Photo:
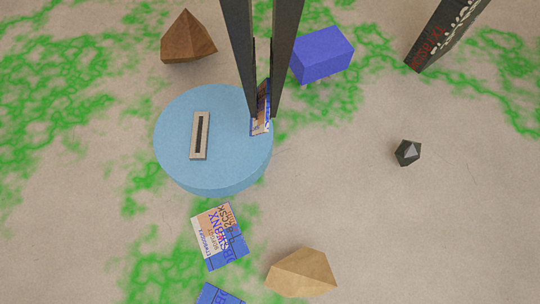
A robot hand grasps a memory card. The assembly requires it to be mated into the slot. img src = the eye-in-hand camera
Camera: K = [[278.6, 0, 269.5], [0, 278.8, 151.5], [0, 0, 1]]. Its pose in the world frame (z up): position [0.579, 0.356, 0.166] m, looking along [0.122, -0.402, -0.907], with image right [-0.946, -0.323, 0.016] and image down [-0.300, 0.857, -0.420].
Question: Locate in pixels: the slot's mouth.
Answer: (199, 133)
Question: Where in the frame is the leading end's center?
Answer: (251, 114)
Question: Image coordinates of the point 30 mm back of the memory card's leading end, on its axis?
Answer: (266, 105)
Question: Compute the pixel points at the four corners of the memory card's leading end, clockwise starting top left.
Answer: (251, 92), (254, 93), (252, 136), (249, 136)
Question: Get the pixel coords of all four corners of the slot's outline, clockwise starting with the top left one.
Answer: (198, 115), (202, 115), (199, 152), (195, 152)
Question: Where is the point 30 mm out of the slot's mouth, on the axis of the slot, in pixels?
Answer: (185, 103)
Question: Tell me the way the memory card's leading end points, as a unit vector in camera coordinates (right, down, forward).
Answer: [-0.28, 0.01, 0.96]
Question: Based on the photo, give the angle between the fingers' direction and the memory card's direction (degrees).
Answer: 28 degrees
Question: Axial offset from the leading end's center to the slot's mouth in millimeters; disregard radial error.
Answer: 14 mm
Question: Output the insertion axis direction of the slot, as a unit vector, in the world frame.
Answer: [0.00, 0.00, -1.00]
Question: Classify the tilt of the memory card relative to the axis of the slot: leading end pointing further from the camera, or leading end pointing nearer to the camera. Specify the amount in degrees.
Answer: further, 27 degrees
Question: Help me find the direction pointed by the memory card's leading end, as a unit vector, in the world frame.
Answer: [0.38, -0.29, -0.88]
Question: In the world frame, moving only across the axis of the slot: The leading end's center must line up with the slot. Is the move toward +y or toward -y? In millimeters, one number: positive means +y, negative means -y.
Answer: 14
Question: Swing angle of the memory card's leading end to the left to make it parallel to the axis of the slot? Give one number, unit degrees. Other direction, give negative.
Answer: -8
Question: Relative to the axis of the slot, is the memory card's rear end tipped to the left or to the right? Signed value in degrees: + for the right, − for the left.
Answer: 8
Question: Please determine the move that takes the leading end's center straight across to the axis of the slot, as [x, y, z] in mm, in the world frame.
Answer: [28.3, 14.3, 0.0]
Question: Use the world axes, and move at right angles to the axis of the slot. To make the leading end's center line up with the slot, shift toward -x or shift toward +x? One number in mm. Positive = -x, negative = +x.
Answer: -28
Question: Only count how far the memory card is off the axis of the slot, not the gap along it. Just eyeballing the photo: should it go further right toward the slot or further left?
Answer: It should go further left.
